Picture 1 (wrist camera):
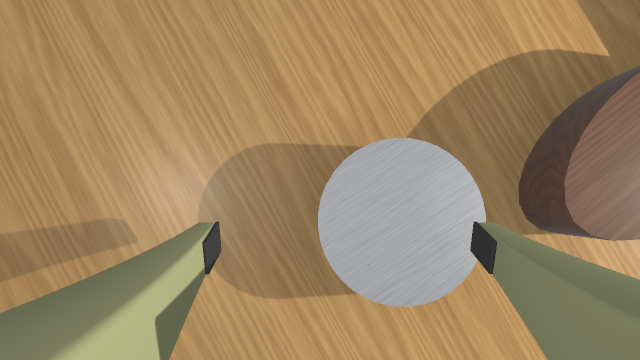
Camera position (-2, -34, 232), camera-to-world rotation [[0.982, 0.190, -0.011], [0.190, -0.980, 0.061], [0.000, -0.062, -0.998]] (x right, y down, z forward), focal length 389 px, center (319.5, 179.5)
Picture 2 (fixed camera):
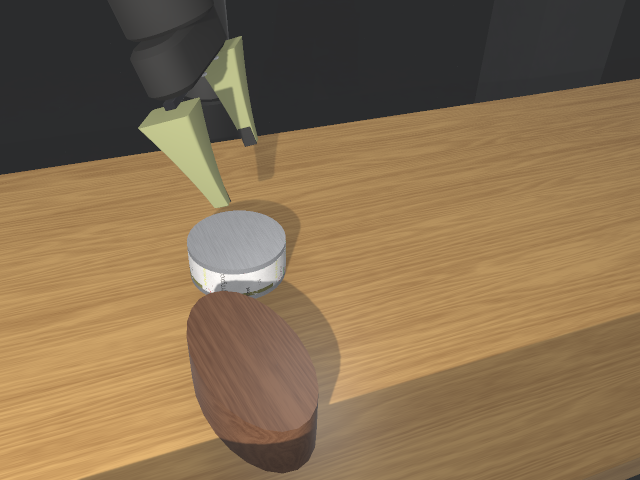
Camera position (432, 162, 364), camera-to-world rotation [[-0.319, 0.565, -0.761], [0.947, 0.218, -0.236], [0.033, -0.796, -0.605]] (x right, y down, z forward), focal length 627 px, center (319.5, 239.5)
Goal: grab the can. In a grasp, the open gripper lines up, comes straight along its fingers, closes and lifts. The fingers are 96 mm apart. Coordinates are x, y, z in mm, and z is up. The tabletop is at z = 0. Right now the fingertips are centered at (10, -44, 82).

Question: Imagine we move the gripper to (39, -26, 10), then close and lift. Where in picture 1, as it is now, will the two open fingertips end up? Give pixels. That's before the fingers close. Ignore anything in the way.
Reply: (308, 203) and (476, 202)

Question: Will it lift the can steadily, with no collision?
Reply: Yes

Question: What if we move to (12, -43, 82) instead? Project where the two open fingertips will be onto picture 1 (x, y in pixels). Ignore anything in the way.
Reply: (225, 232) and (475, 232)

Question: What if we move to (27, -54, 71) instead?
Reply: (262, 264) and (497, 264)

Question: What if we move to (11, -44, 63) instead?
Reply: (234, 232) and (456, 232)

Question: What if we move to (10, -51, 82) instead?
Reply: (216, 253) and (468, 253)
